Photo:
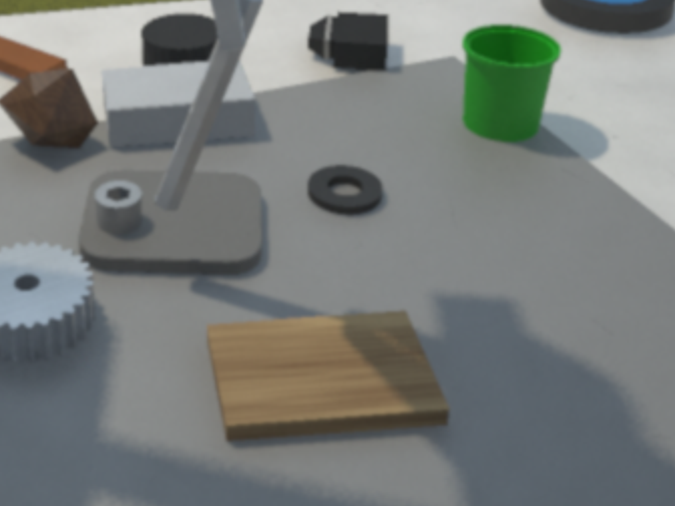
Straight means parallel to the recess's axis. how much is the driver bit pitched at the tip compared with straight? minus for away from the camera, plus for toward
-3°
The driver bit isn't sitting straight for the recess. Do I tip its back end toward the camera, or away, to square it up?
Away
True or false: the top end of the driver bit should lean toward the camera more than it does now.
False
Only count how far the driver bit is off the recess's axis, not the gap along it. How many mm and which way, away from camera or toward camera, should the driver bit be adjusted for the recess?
19.5 mm away from the camera.
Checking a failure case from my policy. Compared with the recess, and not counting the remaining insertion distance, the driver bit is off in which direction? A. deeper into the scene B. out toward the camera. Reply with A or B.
B
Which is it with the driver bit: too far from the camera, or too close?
Too close to the camera, 19.5 mm.
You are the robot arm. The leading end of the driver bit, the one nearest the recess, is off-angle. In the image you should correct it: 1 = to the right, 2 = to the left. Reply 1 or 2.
1
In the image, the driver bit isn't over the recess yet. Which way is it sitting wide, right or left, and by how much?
Right, 15.8 mm
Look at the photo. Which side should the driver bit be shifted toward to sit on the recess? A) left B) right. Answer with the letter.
A
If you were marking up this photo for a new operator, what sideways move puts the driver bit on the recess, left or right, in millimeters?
Left, 15.8 mm
